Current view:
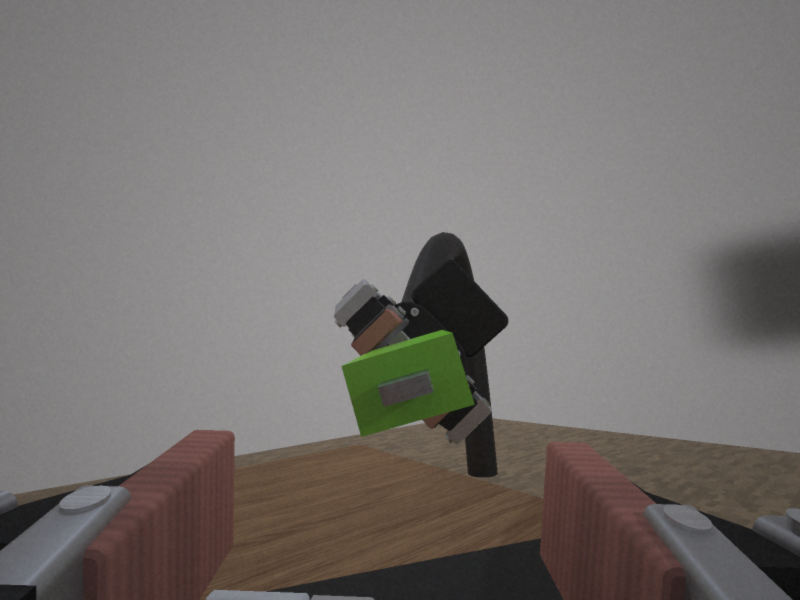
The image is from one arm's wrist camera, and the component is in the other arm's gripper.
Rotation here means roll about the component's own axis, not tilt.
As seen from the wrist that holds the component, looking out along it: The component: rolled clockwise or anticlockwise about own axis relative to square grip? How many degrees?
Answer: anticlockwise, 27.9°

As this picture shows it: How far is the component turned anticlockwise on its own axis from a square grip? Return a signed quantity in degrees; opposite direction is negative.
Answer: -27.9
